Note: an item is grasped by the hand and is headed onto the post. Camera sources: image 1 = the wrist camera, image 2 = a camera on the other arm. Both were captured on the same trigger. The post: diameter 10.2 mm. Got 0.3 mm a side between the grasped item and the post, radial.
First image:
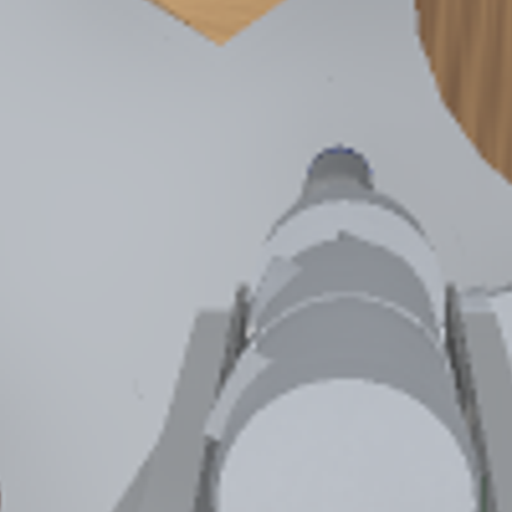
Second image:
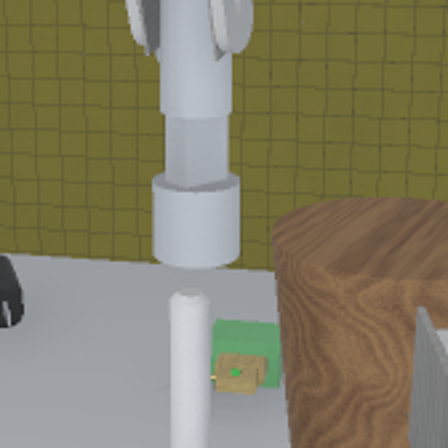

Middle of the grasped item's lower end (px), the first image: [346, 272]
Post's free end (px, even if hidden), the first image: [333, 259]
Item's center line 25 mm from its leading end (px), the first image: [346, 307]
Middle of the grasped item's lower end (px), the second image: [196, 254]
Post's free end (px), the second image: [190, 292]
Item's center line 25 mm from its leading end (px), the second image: [196, 154]
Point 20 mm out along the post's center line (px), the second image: [190, 214]
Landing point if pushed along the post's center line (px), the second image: [196, 293]
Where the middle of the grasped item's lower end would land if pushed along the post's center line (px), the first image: [346, 261]
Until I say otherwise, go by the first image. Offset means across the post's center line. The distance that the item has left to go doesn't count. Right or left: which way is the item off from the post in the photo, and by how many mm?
Right, 2 mm
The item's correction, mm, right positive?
-2 mm
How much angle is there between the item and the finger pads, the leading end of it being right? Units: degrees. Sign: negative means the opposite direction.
0
